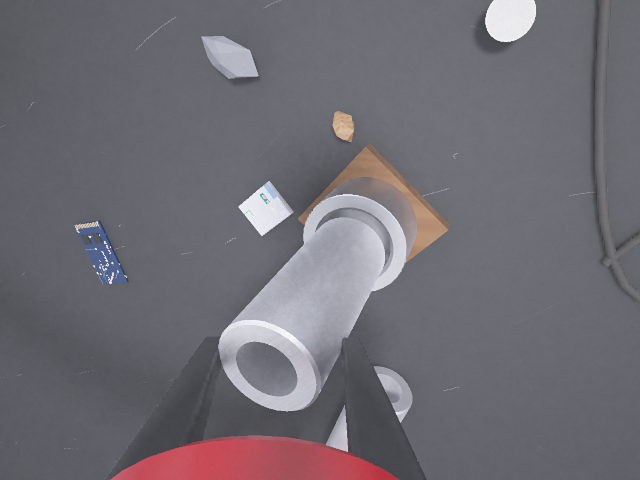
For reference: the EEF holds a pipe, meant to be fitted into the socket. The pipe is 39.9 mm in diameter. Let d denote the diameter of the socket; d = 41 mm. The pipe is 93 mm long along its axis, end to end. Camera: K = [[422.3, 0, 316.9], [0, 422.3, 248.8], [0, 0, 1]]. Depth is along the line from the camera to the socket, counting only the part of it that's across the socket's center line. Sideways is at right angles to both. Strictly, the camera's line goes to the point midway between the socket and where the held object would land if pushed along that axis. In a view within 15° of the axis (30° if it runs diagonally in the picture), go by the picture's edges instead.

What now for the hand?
It's lined up and straight, so guide it straight in.
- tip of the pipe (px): x=348, y=252
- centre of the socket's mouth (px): x=352, y=246
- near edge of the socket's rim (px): x=371, y=218
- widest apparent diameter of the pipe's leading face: 76 px
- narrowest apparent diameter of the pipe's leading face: 63 px
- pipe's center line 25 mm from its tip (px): x=332, y=275
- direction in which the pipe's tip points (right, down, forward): [0.37, -0.43, 0.82]
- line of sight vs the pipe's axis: 32°
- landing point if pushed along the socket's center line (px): x=352, y=246
